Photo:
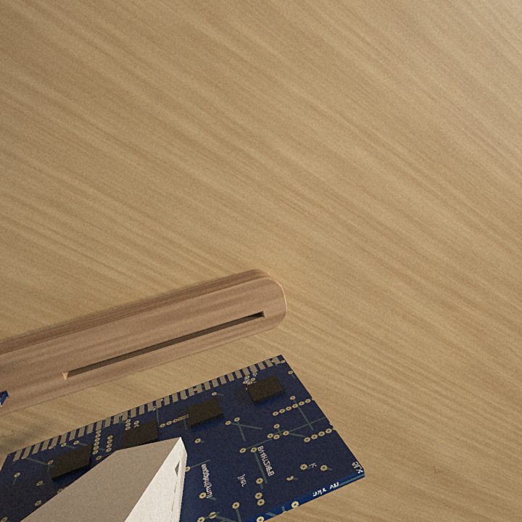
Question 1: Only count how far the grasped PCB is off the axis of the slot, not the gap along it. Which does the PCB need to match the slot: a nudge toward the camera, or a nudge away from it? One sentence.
It needs a nudge away from the camera.
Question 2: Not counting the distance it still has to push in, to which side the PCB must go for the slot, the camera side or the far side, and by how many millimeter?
To the far side, 3.2 mm.
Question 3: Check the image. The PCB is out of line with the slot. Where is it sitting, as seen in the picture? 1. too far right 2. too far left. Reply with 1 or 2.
2
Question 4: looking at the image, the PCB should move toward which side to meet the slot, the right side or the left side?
the right side
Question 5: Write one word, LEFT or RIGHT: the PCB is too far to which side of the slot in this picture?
LEFT
